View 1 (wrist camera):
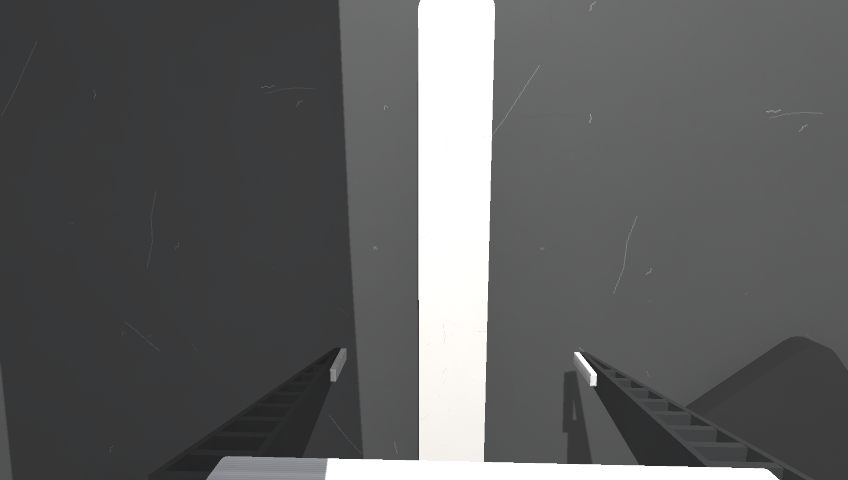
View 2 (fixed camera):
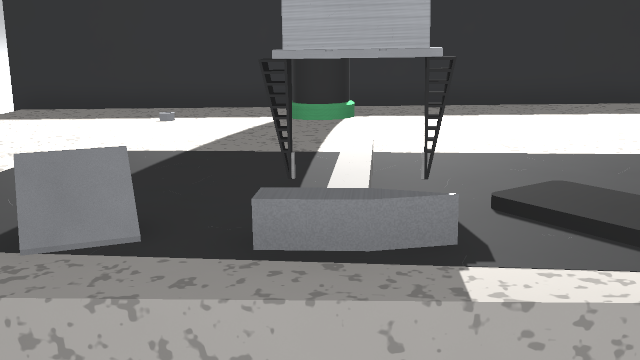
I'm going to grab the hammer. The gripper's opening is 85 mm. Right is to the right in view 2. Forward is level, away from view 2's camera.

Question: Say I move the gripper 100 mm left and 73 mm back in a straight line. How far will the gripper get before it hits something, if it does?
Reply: About 45 mm
